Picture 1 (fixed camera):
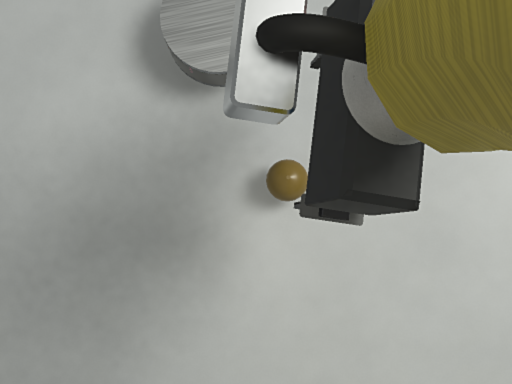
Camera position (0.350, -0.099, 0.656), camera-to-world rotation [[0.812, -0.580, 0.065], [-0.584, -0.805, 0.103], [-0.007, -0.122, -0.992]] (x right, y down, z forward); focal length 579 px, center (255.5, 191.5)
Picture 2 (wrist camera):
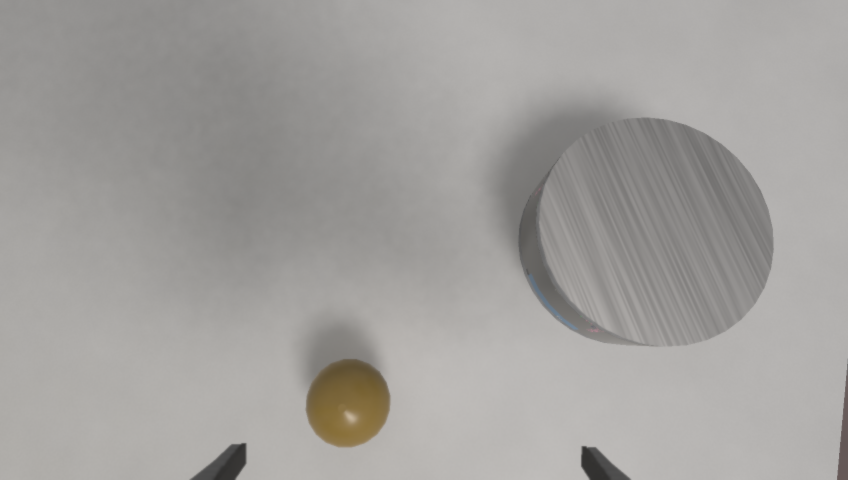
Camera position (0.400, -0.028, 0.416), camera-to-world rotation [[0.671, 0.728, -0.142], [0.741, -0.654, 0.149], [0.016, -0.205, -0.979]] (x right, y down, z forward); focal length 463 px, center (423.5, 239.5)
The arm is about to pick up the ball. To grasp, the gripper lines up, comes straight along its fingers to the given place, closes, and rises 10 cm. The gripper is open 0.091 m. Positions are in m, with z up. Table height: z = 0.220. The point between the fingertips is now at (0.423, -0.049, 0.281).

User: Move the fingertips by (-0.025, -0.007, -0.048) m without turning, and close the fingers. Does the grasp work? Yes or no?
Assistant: Yes

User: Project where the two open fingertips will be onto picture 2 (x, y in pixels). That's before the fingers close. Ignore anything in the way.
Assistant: (237, 382) and (477, 384)

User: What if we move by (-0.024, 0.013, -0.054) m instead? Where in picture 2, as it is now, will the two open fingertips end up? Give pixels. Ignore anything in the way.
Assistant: (284, 348) and (512, 351)

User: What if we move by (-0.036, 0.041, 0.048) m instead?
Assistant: (213, 213) and (677, 220)

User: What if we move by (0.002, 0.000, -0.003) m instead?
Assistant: (255, 454) and (581, 457)

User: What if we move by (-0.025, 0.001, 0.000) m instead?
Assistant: (195, 378) and (520, 382)

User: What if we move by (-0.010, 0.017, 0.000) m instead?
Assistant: (274, 381) and (597, 385)
